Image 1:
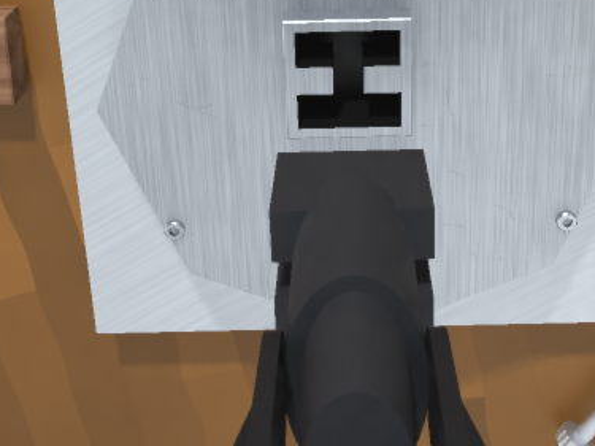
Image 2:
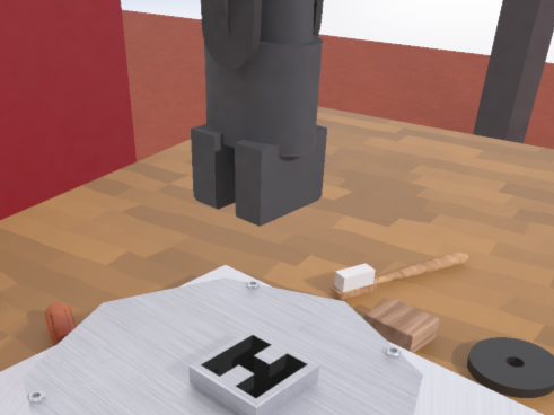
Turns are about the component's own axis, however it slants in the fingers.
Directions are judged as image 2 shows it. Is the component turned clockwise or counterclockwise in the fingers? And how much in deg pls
0°
